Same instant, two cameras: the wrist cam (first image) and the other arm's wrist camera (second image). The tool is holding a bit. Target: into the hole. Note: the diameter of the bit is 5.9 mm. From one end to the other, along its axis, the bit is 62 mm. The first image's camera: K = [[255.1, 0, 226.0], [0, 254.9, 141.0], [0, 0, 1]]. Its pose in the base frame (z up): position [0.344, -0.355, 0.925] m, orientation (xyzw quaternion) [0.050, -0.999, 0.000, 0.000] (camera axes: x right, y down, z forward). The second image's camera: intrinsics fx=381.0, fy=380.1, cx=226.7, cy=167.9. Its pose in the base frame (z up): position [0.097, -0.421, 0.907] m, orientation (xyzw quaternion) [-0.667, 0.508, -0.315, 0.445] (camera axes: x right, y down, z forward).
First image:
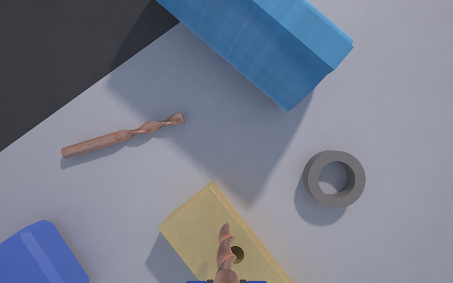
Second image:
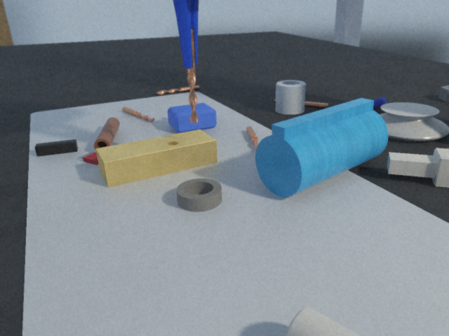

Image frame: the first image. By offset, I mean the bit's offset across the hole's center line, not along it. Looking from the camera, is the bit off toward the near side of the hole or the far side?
Near side
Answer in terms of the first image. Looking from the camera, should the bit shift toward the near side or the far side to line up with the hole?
Far side
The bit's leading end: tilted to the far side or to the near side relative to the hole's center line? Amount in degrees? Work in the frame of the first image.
0.0°
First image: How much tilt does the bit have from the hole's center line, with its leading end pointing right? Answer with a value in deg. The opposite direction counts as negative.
0.0
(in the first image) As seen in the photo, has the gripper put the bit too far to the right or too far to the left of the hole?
It has put it too far to the left.
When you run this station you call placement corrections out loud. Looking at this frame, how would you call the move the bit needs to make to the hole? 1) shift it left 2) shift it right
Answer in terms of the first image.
2
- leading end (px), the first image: (226, 230)
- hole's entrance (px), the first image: (235, 255)
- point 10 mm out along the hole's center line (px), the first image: (236, 266)
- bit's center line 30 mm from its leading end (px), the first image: (226, 270)
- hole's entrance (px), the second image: (173, 143)
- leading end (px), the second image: (194, 121)
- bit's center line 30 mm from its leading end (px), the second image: (191, 79)
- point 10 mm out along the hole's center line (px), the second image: (171, 130)
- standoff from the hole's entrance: 15.6 mm
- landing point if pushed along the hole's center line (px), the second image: (195, 142)
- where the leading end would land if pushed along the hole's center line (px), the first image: (226, 218)
